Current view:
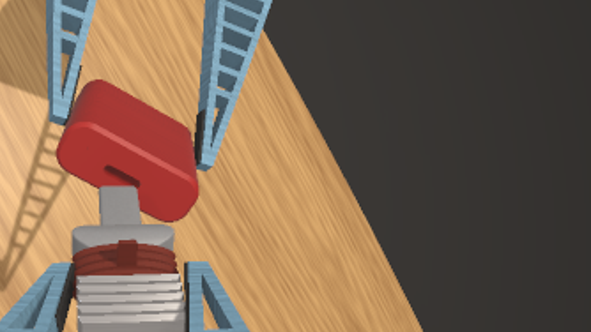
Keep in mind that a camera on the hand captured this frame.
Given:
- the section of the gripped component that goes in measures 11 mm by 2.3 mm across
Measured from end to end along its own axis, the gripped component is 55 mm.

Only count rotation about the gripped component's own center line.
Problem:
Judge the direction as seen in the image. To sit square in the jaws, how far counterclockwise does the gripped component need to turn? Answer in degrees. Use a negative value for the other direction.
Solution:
7
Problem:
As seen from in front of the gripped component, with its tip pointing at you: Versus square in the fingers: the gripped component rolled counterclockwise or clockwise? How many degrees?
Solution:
7 degrees counterclockwise
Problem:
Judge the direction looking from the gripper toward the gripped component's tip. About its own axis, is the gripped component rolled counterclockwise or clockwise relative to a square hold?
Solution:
Clockwise
